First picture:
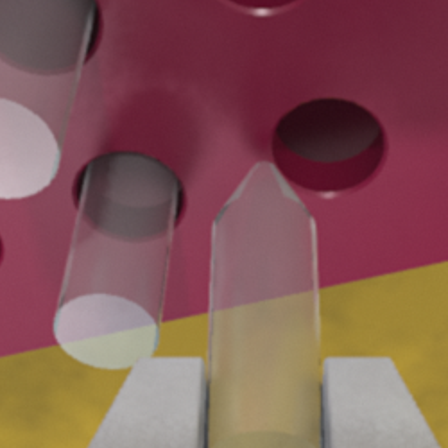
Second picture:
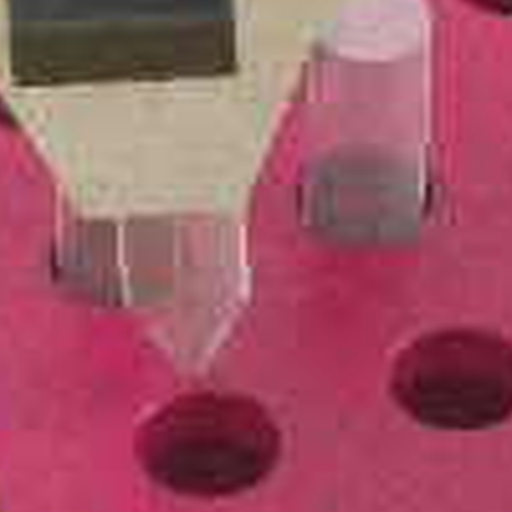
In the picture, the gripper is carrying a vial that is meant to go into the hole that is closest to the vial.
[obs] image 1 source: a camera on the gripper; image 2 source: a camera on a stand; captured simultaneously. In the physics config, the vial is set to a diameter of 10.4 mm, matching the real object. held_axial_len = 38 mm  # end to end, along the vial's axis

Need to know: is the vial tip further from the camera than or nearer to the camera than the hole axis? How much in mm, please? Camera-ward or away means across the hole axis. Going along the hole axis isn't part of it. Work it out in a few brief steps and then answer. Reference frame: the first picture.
The first picture: leading end at [264, 171], hole at [327, 149]
The second picture: leading end at [192, 362], hole at [207, 441]
Let g be the gap along the axis, d the offset away from the first picture's camera, and s the offset to the right in the first picture
s ≈ -6.6 mm
In the first picture it looks 2.1 mm out along the axis: 0.59 g + 0.81 d + 0.04 s = 2.1
In the second picture it looks -1.2 mm across the axis (right is positive): -1.0 d + 0.02 s = -1.2
Solving: g = 2.5 mm, d = 1.1 mm
=> further, 1.1 mm

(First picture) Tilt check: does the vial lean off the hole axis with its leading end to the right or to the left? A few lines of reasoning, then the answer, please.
Leading end at [264, 171]
30 mm back along its center line: [264, 394]
If it were straight, that would be at [252, 382]
The difference has a component of 11.3 px to the right
At about 11.33 px/mm, that's 11.3 / 11.33 = 1.0 mm
Its rear end leans asin(1.0 / 30) = 2° that way, so its leading end points to the left
=> left

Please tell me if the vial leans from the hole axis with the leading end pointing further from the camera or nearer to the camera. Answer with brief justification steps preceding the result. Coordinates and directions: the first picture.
Leading end at [264, 171]
30 mm back along its center line: [264, 394]
If it were straight, that would be at [252, 382]
The difference has a component of 12.1 px further from the camera
At about 7.65 px/mm, that's 12.1 / 7.65 = 1.6 mm
Its rear end leans asin(1.6 / 30) = 3° that way, so its leading end points nearer to the camera
=> nearer
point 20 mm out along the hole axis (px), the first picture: [328, 278]
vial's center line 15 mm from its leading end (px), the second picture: [182, 242]
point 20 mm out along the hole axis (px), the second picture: [206, 275]
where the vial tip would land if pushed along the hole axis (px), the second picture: [192, 383]
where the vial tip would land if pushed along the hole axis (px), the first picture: [264, 156]
